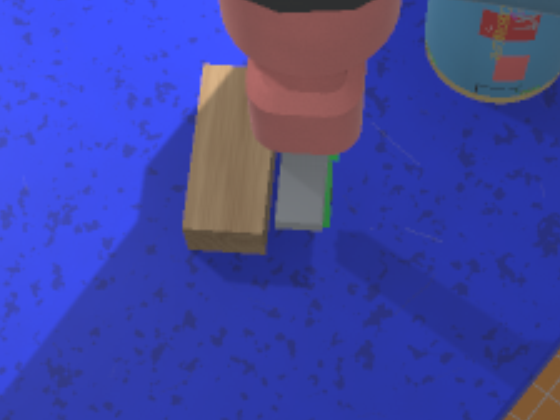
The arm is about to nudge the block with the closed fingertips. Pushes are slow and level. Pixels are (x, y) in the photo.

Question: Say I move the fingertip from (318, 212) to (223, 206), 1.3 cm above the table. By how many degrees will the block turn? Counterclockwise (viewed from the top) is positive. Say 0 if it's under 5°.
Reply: -28
